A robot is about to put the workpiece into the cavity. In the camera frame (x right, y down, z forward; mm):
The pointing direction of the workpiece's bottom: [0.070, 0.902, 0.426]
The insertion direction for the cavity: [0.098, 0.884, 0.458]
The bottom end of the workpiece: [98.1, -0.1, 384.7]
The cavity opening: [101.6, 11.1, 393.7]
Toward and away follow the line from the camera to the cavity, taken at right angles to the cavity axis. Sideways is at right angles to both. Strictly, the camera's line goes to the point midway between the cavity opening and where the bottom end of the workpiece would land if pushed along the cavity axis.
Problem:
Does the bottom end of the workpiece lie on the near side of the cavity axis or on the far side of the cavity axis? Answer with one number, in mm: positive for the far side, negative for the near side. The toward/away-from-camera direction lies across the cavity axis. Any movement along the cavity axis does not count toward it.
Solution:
-3.3

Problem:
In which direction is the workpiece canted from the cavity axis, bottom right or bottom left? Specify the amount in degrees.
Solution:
Left, 1 deg

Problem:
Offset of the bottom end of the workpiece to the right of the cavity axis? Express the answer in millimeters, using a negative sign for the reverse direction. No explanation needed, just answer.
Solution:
-1.4

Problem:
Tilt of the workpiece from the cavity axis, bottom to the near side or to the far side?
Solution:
Near side
